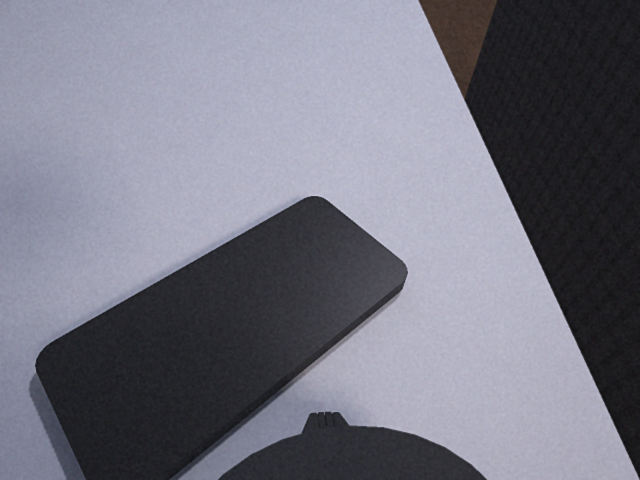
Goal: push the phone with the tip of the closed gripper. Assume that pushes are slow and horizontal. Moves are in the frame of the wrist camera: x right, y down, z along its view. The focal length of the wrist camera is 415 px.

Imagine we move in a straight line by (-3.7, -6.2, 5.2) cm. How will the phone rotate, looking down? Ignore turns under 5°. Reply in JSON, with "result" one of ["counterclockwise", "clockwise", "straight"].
{"result": "counterclockwise"}

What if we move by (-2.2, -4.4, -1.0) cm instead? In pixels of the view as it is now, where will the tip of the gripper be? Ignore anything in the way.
(262, 311)

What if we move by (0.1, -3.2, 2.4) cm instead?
(325, 327)
